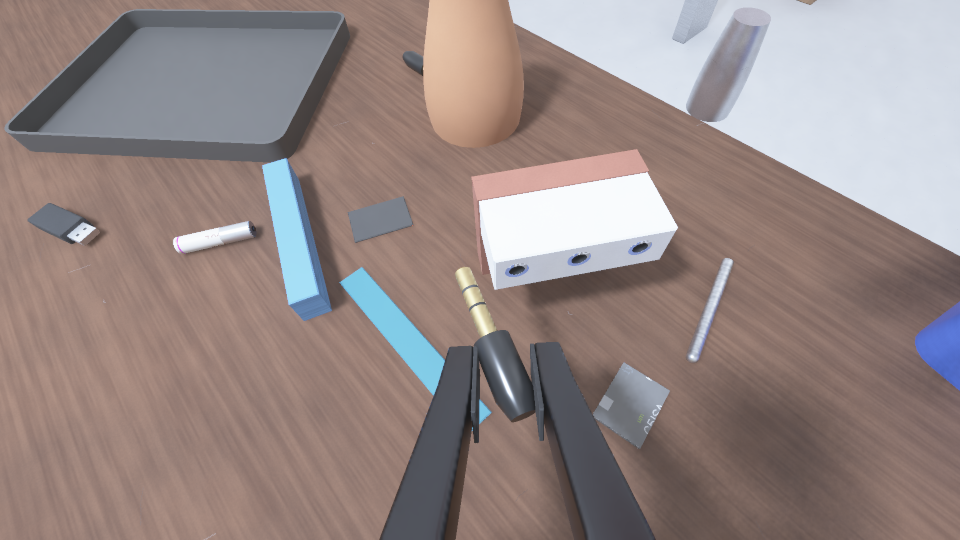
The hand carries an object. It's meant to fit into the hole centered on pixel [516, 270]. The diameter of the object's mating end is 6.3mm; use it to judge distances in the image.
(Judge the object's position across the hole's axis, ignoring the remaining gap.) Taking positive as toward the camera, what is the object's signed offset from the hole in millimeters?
+22 mm
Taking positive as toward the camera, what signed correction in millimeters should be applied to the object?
-22 mm
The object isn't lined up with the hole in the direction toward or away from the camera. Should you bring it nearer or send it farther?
Farther
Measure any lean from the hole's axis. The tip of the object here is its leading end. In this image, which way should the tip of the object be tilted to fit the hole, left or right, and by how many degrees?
Right, 10 degrees
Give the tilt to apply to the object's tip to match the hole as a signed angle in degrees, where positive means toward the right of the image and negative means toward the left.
+10°
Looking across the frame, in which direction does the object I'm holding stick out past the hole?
To the left.
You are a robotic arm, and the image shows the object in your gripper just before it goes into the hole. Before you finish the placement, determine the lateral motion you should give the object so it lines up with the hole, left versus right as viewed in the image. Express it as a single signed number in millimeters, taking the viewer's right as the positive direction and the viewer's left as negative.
+21 mm
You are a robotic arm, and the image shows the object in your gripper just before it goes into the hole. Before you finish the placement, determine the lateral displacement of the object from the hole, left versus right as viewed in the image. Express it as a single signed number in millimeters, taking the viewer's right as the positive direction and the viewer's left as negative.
-21 mm
